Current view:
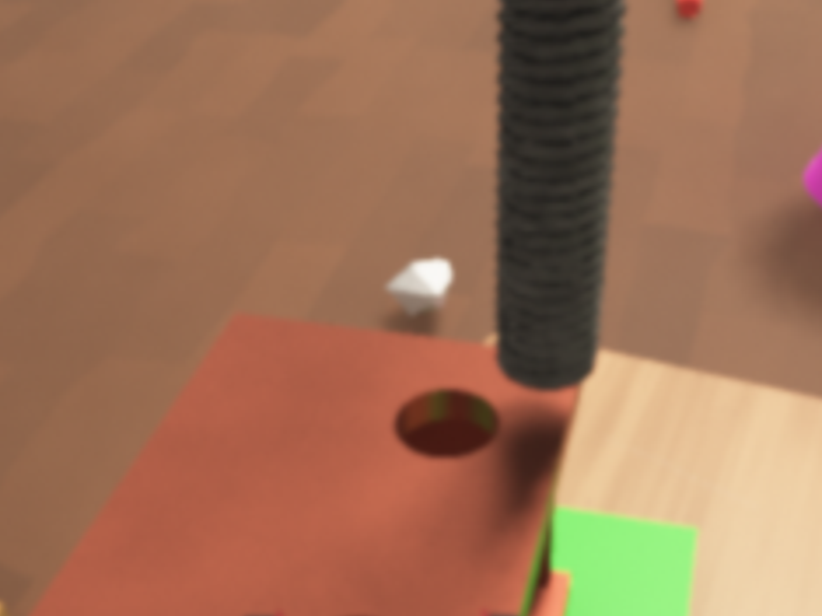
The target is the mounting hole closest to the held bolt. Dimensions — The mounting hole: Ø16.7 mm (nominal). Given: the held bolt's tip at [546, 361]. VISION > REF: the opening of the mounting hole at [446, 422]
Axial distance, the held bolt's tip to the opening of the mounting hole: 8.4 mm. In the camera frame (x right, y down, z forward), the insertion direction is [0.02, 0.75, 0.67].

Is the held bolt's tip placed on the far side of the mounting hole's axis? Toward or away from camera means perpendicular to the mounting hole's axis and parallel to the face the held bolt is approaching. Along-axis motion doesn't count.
Yes
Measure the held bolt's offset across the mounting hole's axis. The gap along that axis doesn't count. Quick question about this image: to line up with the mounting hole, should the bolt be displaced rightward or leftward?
It should be displaced leftward.
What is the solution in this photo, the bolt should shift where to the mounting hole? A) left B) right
A
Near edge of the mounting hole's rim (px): [445, 459]
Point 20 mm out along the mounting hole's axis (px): [441, 318]
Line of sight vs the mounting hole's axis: 49 deg
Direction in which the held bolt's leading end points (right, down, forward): [0.02, 0.74, 0.67]
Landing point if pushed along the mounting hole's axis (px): [545, 403]
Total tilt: 0 deg
